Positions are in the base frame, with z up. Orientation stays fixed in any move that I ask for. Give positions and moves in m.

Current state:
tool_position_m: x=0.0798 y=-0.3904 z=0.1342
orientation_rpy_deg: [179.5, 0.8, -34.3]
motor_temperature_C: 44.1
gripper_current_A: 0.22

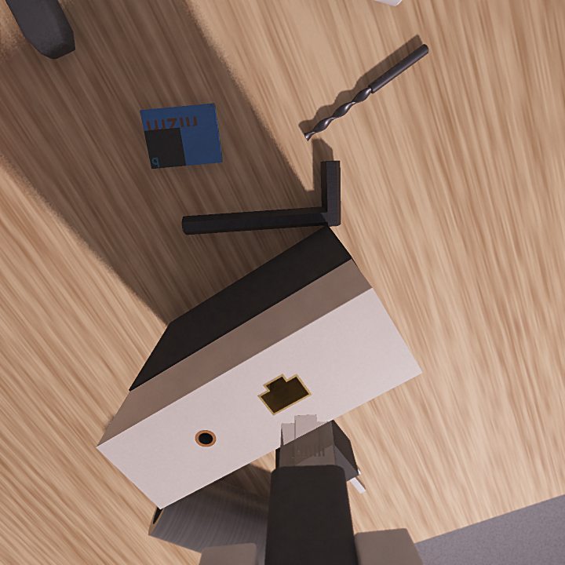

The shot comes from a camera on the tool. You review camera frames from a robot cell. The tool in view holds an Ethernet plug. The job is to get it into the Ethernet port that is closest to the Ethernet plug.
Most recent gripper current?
0.22 A

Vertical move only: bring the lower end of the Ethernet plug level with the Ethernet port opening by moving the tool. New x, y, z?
x=0.0798 y=-0.3904 z=0.1155

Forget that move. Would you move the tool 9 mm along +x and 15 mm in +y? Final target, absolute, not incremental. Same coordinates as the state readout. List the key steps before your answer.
Now at x=0.0798 y=-0.3904 z=0.1342
Move by x=0.0090 y=0.0150 z=0.0000
x: 0.0798 + 0.0090 = 0.0888
y: -0.3904 + 0.0150 = -0.3754
z: 0.1342 + 0.0000 = 0.1342
Answer: x=0.0888 y=-0.3754 z=0.1342
